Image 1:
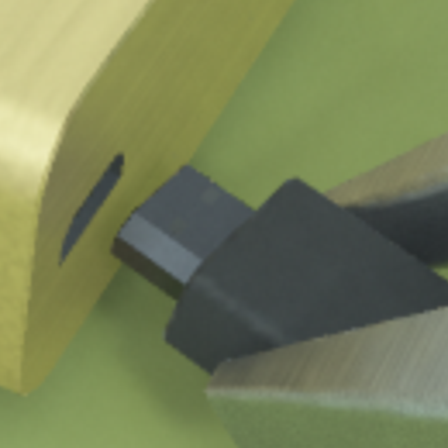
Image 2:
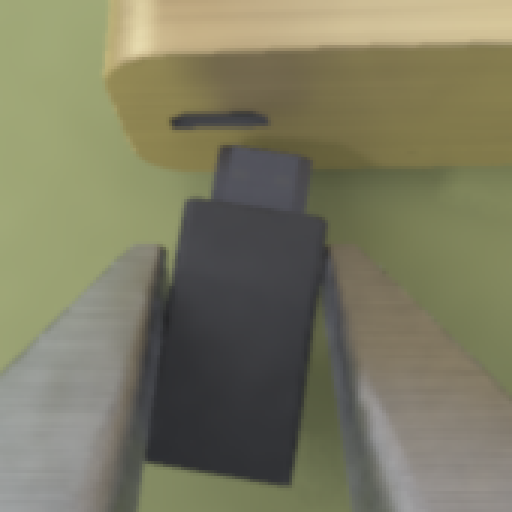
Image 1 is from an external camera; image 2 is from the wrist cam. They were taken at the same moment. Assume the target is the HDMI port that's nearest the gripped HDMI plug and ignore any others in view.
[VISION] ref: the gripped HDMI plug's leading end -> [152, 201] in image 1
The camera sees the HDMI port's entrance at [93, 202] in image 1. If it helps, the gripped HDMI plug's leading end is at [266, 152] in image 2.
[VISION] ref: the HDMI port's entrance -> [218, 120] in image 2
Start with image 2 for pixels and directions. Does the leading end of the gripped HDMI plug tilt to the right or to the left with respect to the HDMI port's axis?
Right
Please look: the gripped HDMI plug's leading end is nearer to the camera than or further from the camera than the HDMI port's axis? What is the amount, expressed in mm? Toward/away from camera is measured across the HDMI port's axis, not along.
Further, 3.2 mm
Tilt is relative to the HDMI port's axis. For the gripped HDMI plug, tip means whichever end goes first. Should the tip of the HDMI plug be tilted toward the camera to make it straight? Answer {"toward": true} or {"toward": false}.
{"toward": false}
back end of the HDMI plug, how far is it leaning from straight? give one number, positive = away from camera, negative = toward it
+11°
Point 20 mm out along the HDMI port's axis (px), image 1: [288, 281]
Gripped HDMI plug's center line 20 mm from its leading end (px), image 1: [321, 321]
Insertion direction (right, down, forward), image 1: [-0.86, -0.33, 0.38]
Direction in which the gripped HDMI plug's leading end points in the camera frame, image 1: [-0.75, -0.55, 0.37]
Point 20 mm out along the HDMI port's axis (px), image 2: [216, 251]
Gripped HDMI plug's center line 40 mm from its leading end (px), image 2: [222, 433]
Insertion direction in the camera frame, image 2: [0.00, -0.91, 0.41]
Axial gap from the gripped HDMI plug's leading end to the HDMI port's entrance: 3.7 mm
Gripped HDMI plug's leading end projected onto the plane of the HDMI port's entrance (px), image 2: [265, 130]
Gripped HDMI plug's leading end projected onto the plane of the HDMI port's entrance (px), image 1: [118, 187]
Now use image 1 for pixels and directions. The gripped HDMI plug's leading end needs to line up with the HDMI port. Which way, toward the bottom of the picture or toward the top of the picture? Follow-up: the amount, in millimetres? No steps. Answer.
Down, 2.3 mm
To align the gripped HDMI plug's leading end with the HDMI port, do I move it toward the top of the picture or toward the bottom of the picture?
Down
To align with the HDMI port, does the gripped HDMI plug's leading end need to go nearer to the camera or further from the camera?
Nearer
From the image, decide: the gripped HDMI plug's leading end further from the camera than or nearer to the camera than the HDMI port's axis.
Further
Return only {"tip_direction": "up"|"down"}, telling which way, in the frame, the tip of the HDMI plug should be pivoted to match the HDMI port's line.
{"tip_direction": "down"}
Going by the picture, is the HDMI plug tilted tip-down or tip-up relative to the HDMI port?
tip-up
